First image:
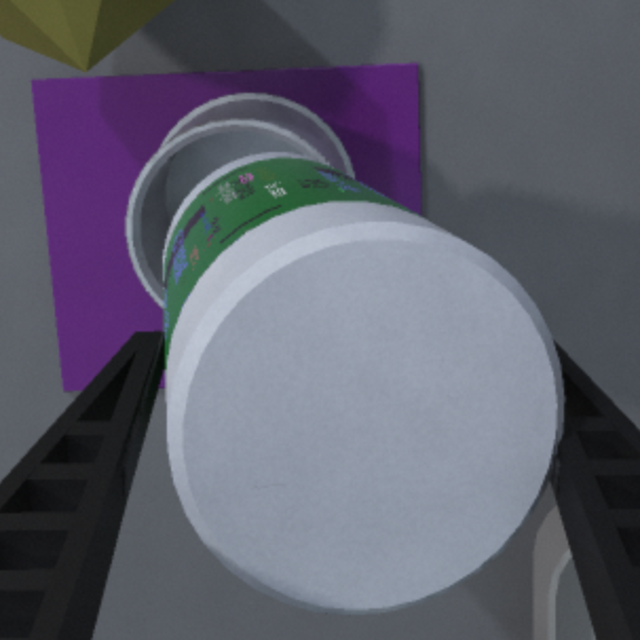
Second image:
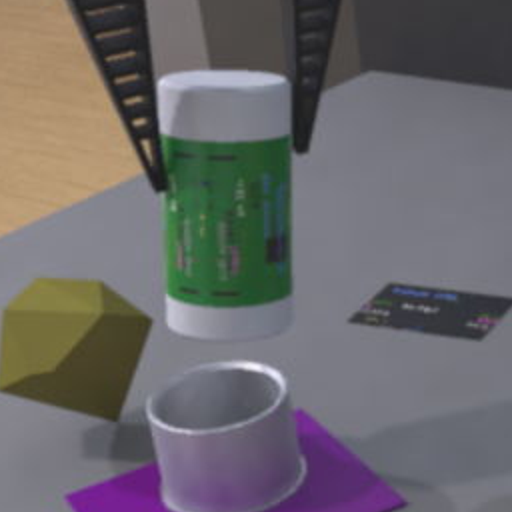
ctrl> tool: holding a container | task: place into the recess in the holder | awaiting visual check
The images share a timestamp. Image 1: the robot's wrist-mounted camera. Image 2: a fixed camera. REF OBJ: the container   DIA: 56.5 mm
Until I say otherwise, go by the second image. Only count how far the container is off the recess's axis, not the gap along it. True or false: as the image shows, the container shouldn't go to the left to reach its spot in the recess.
False
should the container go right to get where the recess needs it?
no
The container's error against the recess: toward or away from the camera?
Away
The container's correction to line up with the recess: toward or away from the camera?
Toward
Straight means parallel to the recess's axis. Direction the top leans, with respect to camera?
Away from the camera.
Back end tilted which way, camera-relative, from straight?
Away from the camera.
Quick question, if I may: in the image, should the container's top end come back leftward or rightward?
It should come back 9° leftward.
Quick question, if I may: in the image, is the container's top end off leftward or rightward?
It is off 9° rightward.
